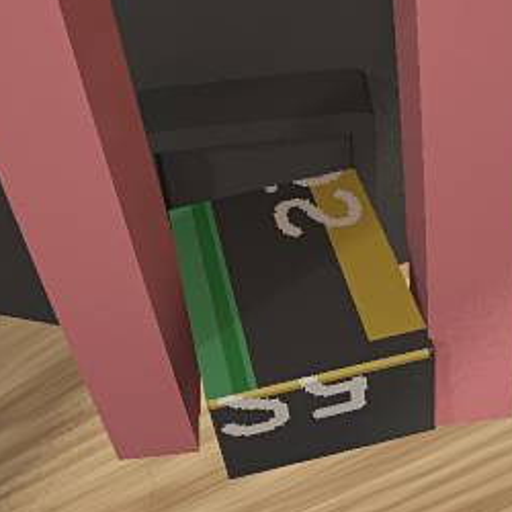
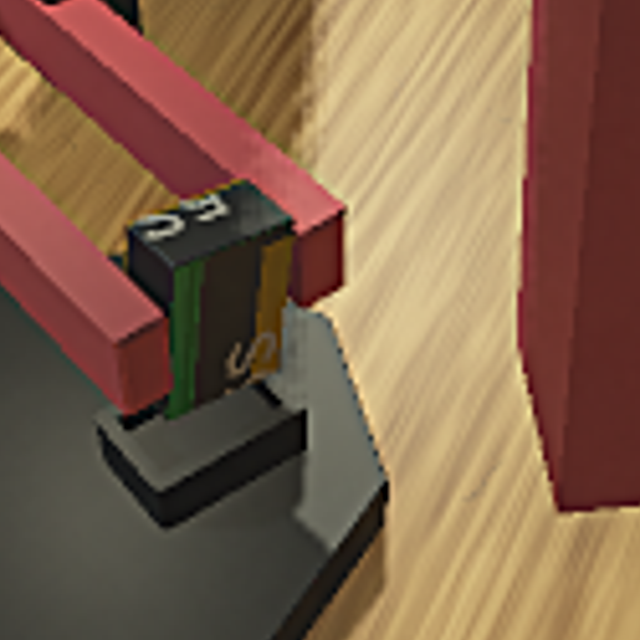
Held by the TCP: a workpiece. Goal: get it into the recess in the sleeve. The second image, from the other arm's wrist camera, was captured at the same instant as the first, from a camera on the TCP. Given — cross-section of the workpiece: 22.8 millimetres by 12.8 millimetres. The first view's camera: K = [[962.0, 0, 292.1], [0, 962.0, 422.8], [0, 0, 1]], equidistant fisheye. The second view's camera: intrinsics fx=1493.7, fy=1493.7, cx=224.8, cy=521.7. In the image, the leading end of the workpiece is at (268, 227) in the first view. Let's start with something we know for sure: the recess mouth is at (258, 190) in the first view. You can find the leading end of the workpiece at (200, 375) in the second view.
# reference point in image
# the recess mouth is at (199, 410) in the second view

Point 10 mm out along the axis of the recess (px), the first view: (259, 237)
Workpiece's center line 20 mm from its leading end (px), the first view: (302, 337)
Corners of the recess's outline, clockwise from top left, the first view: (153, 152), (352, 133), (356, 226), (172, 243)
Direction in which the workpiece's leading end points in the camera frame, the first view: [-0.21, -0.74, 0.64]
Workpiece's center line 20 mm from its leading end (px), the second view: (207, 282)
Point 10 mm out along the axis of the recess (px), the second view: (194, 371)
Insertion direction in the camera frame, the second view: [0.07, 0.59, 0.80]
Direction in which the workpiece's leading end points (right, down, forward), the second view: [-0.06, 0.66, 0.74]
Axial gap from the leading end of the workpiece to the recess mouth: 8 mm
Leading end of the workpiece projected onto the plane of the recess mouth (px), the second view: (204, 407)
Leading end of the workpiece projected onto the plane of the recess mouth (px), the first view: (266, 188)
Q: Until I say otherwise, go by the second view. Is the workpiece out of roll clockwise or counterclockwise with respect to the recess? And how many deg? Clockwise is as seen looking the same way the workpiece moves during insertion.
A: 2.3 degrees counterclockwise
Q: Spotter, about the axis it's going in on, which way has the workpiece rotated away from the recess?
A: Counterclockwise
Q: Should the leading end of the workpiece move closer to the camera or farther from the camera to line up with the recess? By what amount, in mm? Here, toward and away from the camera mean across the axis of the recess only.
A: 1 mm closer
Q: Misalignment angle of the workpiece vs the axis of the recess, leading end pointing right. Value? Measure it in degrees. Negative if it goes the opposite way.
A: -8.4
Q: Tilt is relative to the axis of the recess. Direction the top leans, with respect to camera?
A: Away from the camera.
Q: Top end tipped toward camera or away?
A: away
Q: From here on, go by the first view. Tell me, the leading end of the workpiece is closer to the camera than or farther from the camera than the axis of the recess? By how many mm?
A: 0 mm
